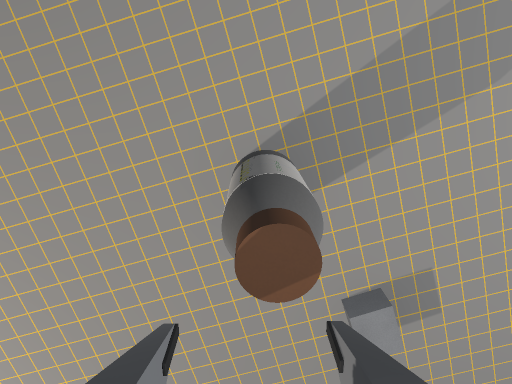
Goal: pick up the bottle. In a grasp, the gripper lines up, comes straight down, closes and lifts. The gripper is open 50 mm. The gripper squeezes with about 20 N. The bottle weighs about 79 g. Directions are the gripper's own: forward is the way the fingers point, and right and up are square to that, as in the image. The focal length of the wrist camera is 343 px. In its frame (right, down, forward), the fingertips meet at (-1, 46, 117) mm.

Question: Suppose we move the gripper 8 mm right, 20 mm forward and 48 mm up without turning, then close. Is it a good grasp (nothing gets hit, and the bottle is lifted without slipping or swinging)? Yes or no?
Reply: No

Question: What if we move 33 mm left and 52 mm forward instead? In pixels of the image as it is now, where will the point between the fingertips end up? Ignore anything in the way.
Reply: (183, 257)

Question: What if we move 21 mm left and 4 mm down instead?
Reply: (191, 337)

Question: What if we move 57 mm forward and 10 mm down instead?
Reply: (252, 270)

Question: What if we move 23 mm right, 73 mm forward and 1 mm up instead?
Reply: (294, 237)
